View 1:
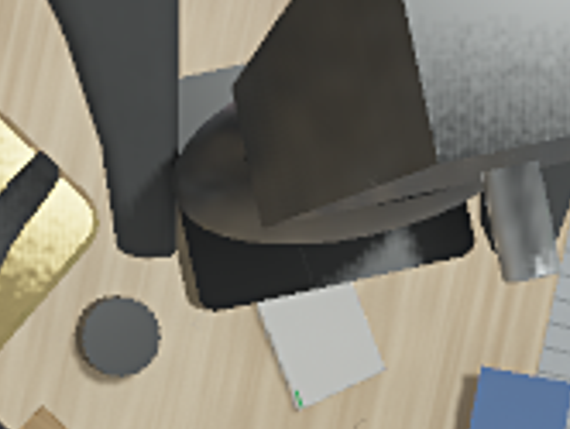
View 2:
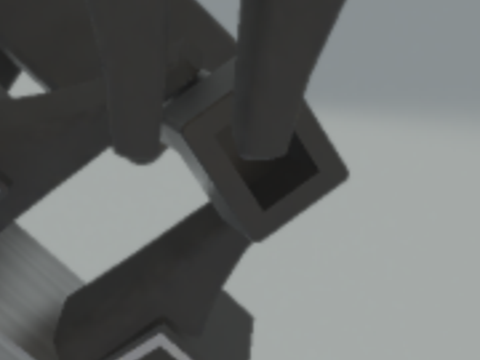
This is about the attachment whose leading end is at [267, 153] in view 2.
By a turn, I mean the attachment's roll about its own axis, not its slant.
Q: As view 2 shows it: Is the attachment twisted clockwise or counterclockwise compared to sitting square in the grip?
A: Clockwise

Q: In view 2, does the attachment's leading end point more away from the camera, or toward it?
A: Toward
